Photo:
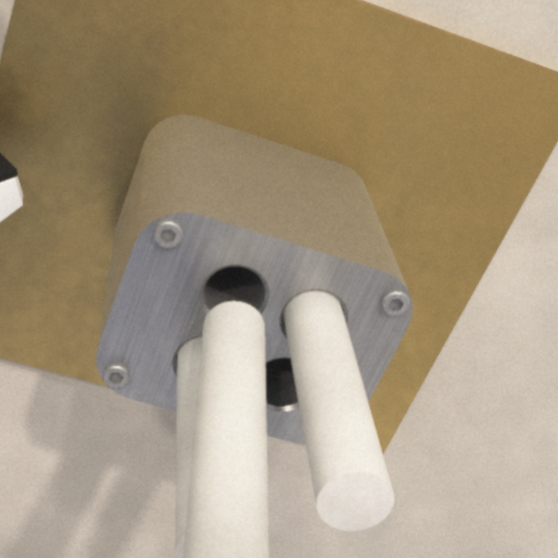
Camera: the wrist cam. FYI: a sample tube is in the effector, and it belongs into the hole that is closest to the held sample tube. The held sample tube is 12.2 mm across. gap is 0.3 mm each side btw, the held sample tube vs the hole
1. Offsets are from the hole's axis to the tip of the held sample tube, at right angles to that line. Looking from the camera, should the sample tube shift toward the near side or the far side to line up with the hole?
Near side
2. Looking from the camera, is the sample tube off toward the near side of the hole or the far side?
Far side
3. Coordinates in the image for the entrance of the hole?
(234, 295)
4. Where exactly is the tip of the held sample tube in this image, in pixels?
(234, 325)
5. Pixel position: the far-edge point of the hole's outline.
(236, 322)
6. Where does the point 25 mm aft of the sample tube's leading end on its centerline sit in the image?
(231, 399)
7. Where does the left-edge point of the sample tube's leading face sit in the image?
(206, 326)
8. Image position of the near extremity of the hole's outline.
(232, 268)
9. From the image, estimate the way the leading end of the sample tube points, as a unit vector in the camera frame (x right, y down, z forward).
[0.04, -0.49, 0.87]
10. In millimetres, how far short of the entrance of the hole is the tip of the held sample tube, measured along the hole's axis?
6.4 mm
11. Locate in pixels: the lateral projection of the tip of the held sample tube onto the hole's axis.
(235, 311)
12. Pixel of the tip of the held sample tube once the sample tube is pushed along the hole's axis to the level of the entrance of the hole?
(232, 308)
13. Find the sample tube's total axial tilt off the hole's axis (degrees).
4
